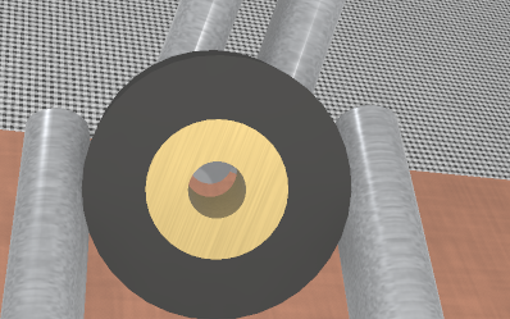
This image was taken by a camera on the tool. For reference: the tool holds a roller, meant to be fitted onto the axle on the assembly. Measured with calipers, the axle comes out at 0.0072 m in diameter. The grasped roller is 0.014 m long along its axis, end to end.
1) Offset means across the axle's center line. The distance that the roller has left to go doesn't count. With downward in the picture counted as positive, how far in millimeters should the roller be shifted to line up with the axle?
-1.3 mm

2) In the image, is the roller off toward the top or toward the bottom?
Bottom
